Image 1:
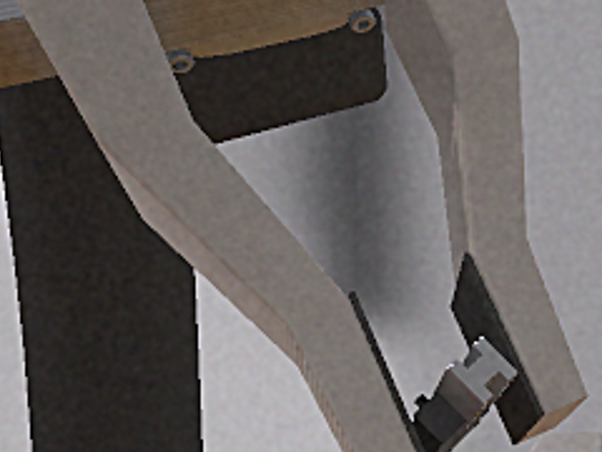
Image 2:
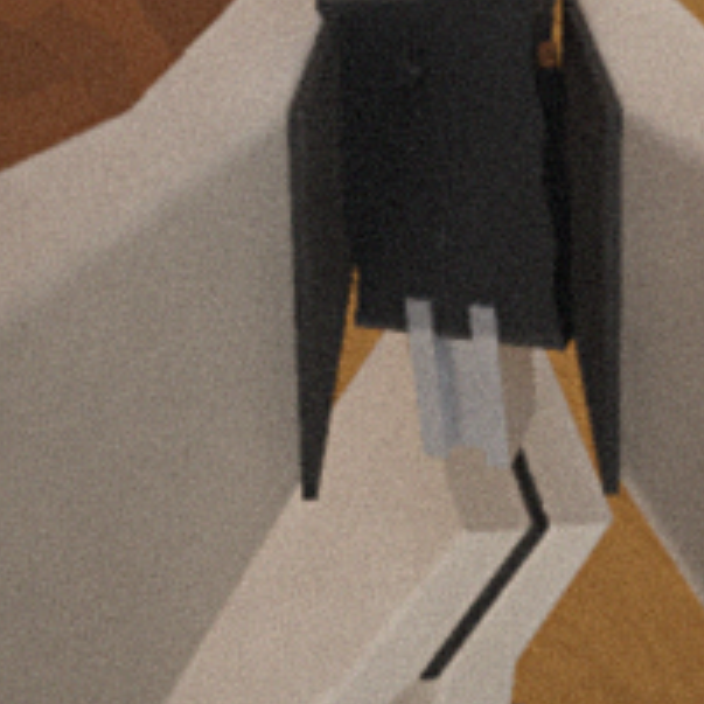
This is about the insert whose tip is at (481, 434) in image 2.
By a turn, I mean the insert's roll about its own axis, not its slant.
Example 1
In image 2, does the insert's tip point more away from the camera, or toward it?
away

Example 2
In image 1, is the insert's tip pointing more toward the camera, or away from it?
toward

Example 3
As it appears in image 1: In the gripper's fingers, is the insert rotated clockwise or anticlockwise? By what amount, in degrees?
anticlockwise, 21 degrees
